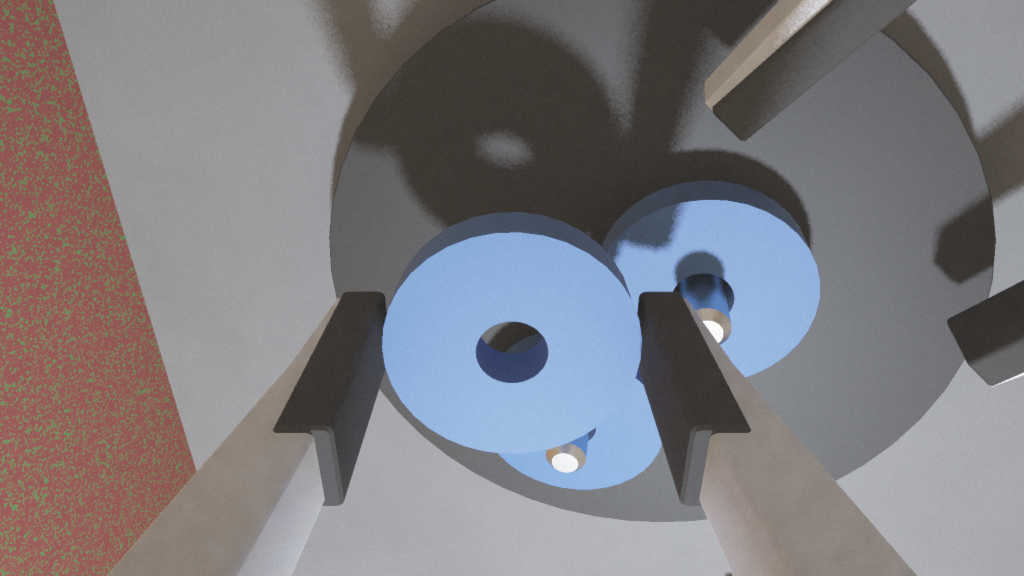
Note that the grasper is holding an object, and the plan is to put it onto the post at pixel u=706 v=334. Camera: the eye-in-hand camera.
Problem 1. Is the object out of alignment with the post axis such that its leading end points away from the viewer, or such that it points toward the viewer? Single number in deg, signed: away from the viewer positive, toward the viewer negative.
6
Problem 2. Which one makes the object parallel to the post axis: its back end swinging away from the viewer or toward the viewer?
Away
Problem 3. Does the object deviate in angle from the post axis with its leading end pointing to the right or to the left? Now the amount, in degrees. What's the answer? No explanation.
Left, 10°
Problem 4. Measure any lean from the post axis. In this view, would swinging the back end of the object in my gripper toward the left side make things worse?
No
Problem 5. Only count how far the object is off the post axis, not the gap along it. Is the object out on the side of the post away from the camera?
No
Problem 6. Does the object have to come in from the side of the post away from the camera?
No
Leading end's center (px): [512, 325]
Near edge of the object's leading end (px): [511, 211]
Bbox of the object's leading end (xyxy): [392, 211, 632, 420]
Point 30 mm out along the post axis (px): [720, 444]
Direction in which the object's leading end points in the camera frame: [0.00, -0.45, 0.89]
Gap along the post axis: 8.3 mm
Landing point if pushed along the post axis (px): [519, 301]
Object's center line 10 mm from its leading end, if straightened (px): [502, 356]
